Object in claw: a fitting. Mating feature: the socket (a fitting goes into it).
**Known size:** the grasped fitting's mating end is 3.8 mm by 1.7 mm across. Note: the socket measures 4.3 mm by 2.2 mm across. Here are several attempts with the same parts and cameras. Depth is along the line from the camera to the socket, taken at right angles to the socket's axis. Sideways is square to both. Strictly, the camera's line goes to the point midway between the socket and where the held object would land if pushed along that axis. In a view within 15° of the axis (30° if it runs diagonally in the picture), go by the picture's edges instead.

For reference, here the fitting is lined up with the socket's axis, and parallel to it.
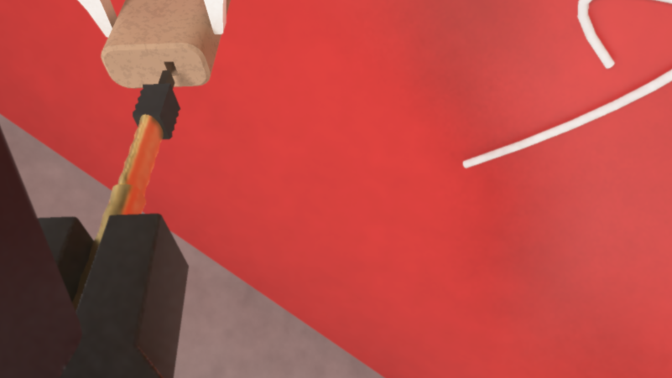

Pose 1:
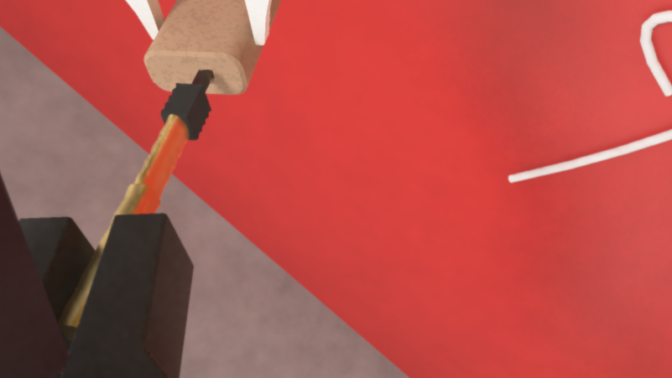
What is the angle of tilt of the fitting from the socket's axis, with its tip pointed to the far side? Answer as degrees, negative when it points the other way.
-1
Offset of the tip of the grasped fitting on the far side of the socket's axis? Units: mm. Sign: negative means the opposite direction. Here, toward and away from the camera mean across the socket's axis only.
-2.2
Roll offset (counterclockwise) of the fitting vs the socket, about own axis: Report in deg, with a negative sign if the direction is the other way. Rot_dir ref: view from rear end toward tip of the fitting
0
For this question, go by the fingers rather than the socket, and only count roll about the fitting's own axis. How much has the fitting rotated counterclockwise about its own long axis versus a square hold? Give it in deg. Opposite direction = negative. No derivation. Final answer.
0
